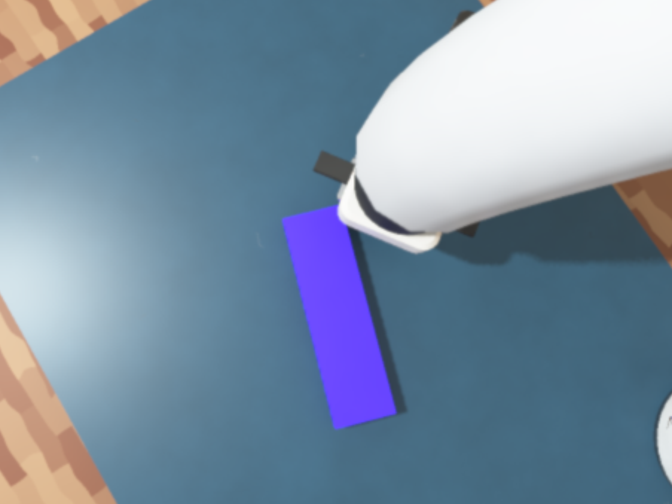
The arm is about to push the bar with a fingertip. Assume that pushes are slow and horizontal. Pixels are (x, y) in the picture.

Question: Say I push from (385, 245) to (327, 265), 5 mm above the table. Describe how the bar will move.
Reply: It slides, and turns counterclockwise by about 25° (seen from above).
